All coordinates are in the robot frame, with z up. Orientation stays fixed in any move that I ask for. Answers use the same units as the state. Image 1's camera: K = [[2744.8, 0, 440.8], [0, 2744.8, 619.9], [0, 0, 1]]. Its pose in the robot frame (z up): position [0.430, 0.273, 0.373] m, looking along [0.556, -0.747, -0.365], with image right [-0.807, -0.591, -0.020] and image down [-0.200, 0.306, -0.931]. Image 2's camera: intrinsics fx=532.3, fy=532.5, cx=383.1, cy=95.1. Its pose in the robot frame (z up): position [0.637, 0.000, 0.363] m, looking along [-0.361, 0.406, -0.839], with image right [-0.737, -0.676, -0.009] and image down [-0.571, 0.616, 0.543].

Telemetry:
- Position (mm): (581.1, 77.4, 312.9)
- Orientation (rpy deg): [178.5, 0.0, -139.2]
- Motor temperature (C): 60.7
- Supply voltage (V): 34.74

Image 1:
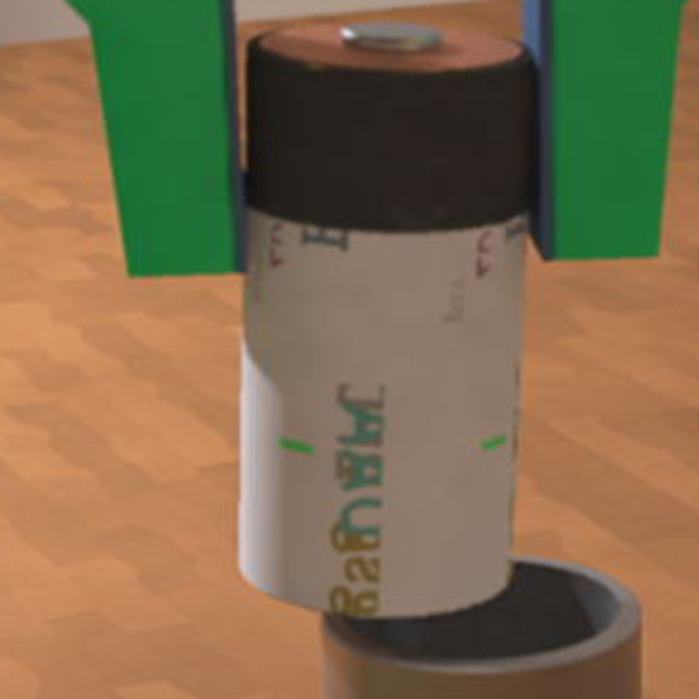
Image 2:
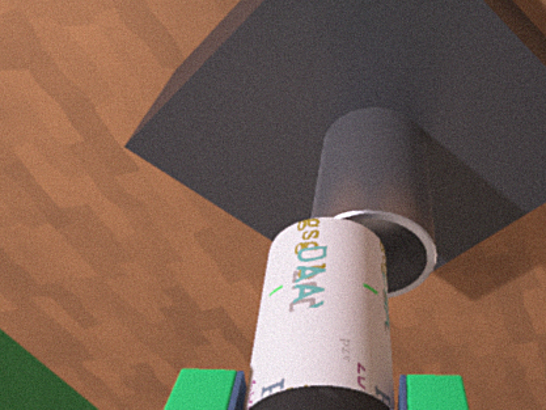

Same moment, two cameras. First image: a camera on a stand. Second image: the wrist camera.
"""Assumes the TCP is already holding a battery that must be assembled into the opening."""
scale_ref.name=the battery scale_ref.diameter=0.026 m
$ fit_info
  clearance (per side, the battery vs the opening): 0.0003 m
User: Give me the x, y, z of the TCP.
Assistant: (581.1, 77.4, 312.9)

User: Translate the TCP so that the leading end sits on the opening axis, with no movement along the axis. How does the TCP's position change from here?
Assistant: (-9.7, -3.6, 0.0)
